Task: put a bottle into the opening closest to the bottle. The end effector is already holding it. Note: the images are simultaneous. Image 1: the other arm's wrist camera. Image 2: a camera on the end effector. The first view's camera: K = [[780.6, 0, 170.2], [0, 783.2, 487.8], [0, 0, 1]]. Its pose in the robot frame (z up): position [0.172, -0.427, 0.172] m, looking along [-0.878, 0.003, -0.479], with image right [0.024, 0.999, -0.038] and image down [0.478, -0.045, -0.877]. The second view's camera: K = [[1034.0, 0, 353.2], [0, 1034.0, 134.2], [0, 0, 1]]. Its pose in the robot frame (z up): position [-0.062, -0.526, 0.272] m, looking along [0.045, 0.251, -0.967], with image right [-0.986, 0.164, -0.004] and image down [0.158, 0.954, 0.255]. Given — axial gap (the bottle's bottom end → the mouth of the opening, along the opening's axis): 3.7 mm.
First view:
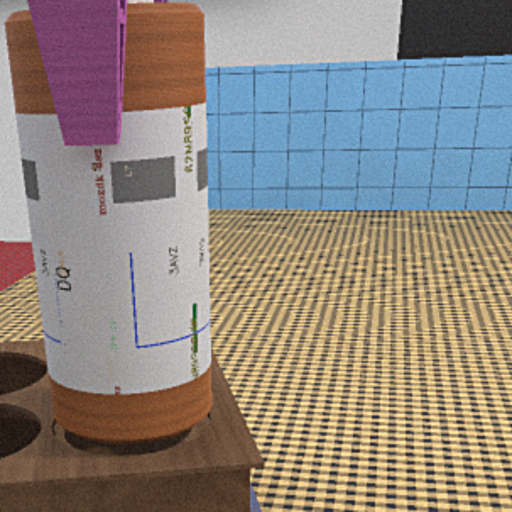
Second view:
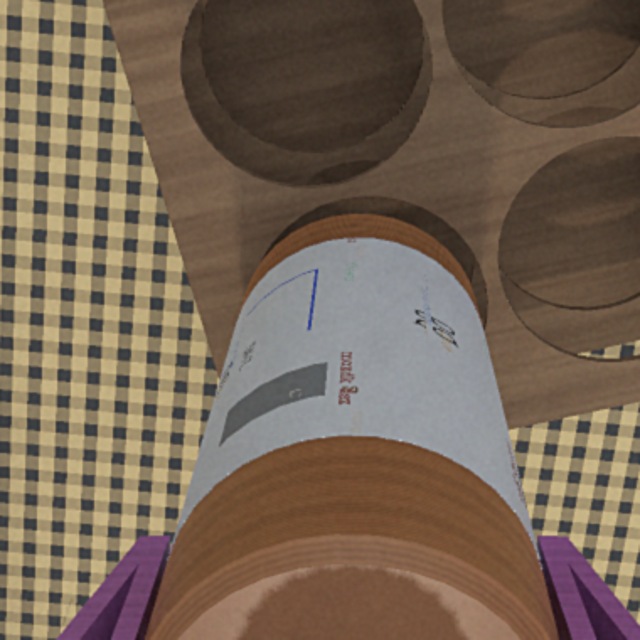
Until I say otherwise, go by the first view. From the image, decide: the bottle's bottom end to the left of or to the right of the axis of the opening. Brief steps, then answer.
Leading end at [133, 411], opening at [131, 420]
Gap along the axis ≈ 3.7 mm
Pushed straight in, it lands at [134, 423]
Its miss has a component of 2.4 px to the right
Scale that way ≈ 3.26 px/mm
Offset = 2.4 / 3.26 = 0.7 mm
Answer: Right
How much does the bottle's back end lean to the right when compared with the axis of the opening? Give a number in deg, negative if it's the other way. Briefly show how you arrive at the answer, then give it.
Leading end at [133, 411]
50 mm back along its center line: [121, 242]
If it were straight, that would be at [122, 242]
The difference has a component of 1.2 px to the left
At about 3.67 px/mm, that's 1.2 / 3.67 = 0.3 mm
Its back end leans asin(0.3 / 50) = 0° that way
Answer: 0
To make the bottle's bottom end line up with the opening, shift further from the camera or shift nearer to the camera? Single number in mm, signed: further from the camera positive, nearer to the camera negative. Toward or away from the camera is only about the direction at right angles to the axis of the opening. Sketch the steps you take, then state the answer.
The first view: leading end at [133, 411], opening at [131, 420]
The second view: leading end at [359, 321], opening at [369, 308]
Let g be the gap along the axis, d the offset away from the first view's camera, and s the offset to the right in the first view
s ≈ 0.7 mm
In the first view it looks 2.5 mm out along the axis: 0.92 g + 0.4 d = 2.5
In the second view it looks -2.0 mm across the axis (right is positive): 0.98 d + 0.18 s = -2.0
Solving: g = 3.7 mm, d = -2.2 mm
Answer: 2.2
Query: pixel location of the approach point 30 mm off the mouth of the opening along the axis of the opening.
[124, 325]
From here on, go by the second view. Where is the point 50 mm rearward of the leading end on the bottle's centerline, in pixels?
[356, 458]
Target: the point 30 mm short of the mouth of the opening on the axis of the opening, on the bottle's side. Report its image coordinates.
[371, 379]
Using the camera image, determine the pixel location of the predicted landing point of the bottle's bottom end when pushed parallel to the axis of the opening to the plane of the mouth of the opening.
[359, 314]
